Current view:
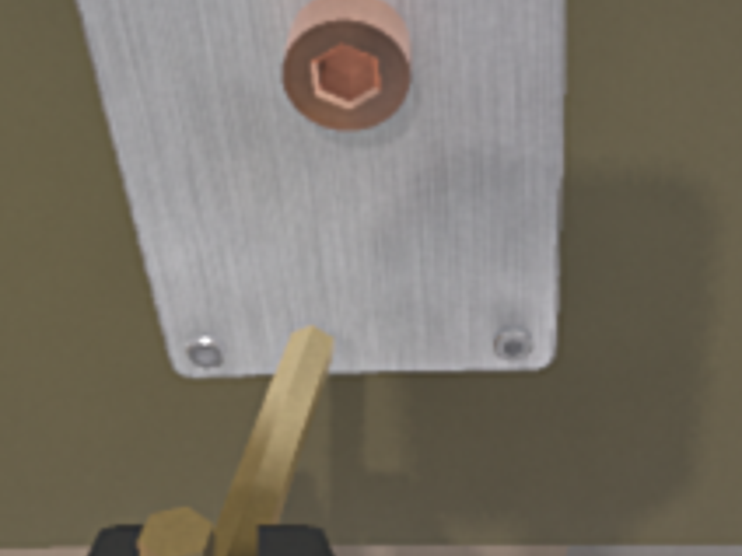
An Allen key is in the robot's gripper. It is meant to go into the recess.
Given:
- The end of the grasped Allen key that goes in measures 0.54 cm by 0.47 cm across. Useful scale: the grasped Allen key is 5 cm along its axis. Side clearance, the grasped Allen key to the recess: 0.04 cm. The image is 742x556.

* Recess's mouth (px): (345, 76)
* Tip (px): (313, 343)
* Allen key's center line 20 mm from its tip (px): (270, 459)
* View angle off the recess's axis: 27°
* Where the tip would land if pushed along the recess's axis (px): (316, 310)
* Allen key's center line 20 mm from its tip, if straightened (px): (297, 475)
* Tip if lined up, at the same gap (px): (342, 104)

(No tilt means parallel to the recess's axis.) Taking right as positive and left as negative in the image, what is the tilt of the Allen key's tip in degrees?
8°

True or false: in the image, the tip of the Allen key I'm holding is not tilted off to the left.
True

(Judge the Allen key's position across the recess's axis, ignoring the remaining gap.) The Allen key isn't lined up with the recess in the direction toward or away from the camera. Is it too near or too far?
Too far

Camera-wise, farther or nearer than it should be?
Farther

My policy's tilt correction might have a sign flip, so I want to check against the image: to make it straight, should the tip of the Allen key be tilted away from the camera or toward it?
The tip should be tilted toward the camera.

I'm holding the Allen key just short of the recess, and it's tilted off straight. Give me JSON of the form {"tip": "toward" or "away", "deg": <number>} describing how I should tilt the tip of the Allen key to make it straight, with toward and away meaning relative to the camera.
{"tip": "toward", "deg": 5}

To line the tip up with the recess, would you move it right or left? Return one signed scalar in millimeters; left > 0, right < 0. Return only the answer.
-0.3
